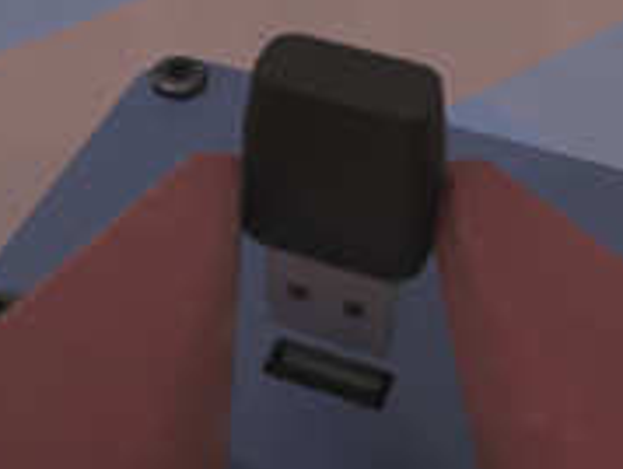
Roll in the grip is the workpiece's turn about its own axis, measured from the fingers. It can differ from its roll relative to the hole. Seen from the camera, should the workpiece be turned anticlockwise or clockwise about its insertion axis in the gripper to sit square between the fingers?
Anticlockwise

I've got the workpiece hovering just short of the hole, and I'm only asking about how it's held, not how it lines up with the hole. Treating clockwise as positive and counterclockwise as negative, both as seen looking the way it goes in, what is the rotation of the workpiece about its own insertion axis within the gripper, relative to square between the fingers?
21°

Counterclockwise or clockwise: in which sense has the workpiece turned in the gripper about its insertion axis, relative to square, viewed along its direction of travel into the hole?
Clockwise
